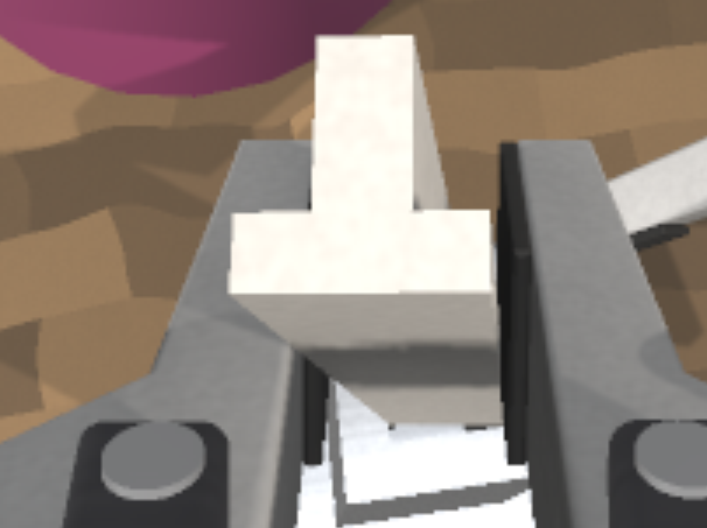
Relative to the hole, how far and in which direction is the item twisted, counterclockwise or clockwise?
It's twisted 8° clockwise.
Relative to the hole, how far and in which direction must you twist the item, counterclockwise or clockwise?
Twist it 8° counterclockwise.
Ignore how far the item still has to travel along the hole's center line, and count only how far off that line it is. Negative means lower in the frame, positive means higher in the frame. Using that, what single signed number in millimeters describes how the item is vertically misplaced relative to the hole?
-1.6 mm
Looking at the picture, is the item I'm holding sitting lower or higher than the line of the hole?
lower
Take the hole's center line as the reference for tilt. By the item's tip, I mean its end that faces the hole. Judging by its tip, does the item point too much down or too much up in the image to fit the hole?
up
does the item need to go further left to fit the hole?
no
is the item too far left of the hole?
yes
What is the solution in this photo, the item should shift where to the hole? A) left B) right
B
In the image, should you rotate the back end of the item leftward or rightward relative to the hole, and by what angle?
Rightward, 7°
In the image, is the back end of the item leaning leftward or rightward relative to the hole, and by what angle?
Leftward, 7°
